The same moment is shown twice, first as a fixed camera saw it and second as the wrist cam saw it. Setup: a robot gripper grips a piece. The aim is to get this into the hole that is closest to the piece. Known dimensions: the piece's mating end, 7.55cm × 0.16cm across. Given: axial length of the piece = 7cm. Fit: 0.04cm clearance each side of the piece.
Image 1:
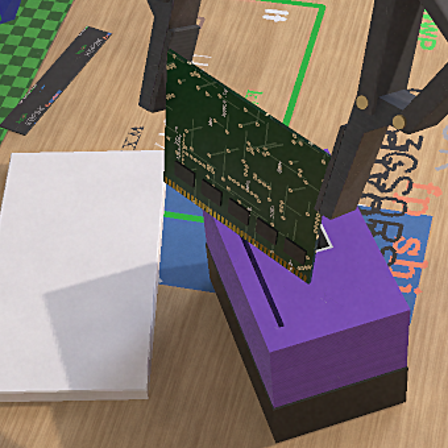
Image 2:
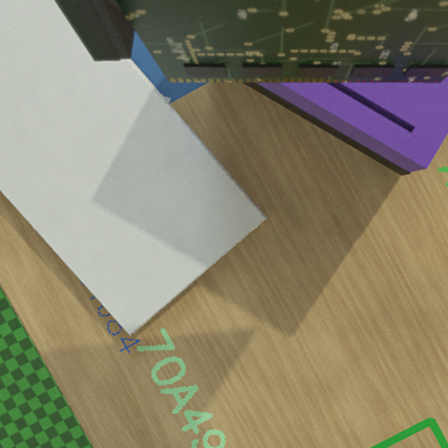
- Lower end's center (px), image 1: (235, 231)
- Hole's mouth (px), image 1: (251, 256)
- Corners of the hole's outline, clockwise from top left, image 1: (221, 194), (227, 192), (283, 324), (278, 325)
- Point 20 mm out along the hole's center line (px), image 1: (248, 224)
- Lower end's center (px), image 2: (307, 79)
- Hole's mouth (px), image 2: (309, 69)
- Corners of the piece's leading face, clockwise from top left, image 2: (174, 76), (434, 77), (434, 83), (174, 82)
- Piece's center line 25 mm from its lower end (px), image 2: (313, 51)
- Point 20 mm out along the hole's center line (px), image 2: (307, 54)
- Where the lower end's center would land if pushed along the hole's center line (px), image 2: (309, 93)
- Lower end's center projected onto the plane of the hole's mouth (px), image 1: (239, 267)
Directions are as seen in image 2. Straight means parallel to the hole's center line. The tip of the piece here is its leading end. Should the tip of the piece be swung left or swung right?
It should be swung right.
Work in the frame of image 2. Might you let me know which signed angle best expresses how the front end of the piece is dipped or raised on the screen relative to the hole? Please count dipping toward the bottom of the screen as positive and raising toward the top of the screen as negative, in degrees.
+5°
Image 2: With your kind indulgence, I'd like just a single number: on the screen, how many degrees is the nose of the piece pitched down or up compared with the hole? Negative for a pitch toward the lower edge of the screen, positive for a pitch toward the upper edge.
-5°
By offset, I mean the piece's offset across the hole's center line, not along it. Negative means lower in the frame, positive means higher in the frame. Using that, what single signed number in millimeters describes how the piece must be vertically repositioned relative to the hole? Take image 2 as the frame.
+7.6 mm
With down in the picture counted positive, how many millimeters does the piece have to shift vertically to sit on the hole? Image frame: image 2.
-7.6 mm
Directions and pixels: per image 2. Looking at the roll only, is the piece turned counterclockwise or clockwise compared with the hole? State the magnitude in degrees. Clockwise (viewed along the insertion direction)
31° counterclockwise
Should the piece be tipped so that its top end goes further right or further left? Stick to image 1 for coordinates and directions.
left
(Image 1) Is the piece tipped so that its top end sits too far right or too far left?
right
